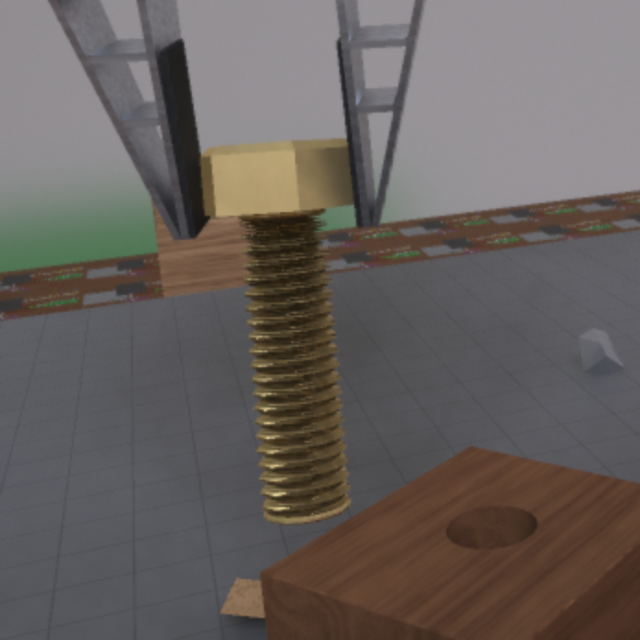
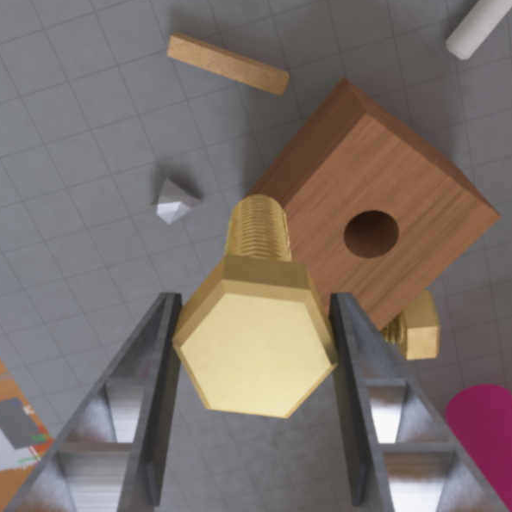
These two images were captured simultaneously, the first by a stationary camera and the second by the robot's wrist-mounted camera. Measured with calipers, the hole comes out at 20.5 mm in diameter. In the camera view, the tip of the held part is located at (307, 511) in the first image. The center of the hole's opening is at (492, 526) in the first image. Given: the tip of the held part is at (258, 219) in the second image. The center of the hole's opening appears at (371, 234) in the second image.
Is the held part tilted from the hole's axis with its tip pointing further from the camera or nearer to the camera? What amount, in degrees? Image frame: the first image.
8° nearer
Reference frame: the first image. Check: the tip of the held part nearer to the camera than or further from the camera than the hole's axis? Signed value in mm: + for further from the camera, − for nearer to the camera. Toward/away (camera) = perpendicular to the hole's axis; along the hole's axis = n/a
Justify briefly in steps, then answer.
The first image: tip at (307, 511), hole at (492, 526)
The second image: tip at (258, 219), hole at (371, 234)
Let g be the gap along the axis, d the offset away from the first image's camera, and s the offset to the right in the first image
s ≈ -40.5 mm
In the first image it looks 7.7 mm out along the axis: 0.89 g + 0.45 d + 0.04 s = 7.7
In the second image it looks -18.5 mm out along the axis: 0.53 g - 0.82 d + 0.24 s = -18.5
Solving: g = 3.8 mm, d = 13.2 mm
Final answer: 13.2
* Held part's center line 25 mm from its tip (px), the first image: (298, 403)
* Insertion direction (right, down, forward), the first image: [0.05, 0.98, 0.19]
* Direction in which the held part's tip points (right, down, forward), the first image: [0.07, 1.00, 0.05]
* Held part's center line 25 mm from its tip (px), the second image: (257, 246)
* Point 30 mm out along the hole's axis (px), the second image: (389, 281)
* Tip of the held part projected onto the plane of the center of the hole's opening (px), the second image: (258, 215)
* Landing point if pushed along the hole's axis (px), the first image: (309, 526)
